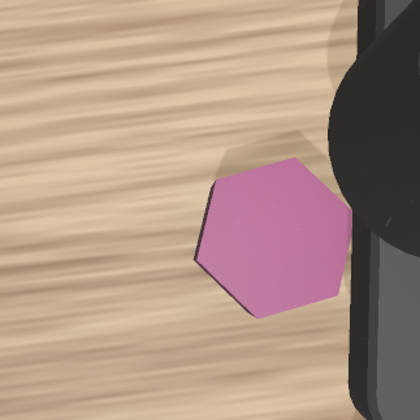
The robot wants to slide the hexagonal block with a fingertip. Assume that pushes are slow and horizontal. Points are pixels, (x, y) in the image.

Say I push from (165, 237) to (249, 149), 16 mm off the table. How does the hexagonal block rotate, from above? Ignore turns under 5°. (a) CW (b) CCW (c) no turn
a
